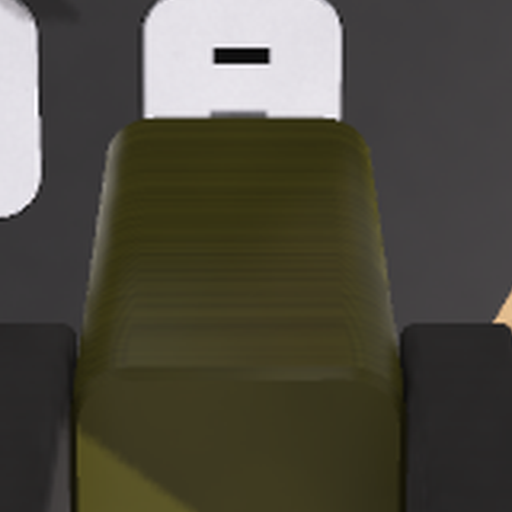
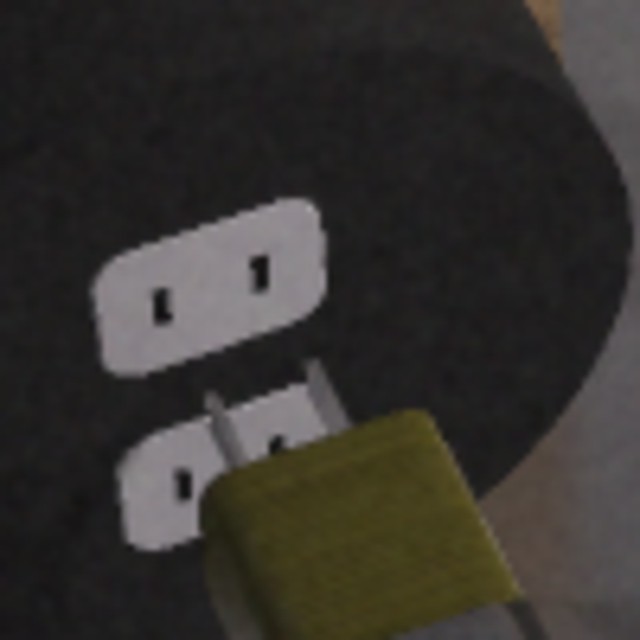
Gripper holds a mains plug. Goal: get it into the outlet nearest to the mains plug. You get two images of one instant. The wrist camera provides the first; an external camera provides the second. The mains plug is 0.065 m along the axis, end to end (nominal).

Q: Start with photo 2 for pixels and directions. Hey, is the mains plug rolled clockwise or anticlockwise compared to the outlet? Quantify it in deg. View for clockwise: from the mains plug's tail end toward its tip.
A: 0°

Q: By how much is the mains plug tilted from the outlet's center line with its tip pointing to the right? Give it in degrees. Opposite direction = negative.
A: 0

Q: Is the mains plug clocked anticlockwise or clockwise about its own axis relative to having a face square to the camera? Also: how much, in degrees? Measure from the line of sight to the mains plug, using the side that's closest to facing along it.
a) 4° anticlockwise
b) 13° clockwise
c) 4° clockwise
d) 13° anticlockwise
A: b

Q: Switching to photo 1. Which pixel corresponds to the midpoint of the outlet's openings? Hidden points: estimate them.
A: (241, 105)

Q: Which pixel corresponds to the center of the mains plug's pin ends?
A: (238, 168)

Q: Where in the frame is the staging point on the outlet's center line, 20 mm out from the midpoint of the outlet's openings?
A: (241, 182)

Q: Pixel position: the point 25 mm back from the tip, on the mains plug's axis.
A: (238, 282)

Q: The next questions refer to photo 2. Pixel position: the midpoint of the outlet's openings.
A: (211, 290)

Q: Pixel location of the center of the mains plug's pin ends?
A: (261, 392)

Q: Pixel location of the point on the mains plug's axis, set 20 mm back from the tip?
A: (323, 515)

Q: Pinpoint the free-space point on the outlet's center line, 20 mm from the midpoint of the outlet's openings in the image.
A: (271, 410)

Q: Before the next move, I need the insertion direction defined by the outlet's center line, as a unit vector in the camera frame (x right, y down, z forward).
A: [-0.41, -0.75, 0.52]

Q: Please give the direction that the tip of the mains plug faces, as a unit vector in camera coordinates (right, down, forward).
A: [-0.41, -0.75, 0.52]

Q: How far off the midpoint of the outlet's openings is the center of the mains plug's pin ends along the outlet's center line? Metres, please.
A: 0.0167 m

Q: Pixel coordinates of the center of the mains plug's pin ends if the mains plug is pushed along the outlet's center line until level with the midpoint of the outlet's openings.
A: (211, 292)

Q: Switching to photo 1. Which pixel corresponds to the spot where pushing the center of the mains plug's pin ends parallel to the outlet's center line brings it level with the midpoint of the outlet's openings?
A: (238, 105)

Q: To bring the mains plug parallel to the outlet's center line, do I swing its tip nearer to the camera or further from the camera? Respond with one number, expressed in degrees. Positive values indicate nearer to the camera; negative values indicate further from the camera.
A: 0
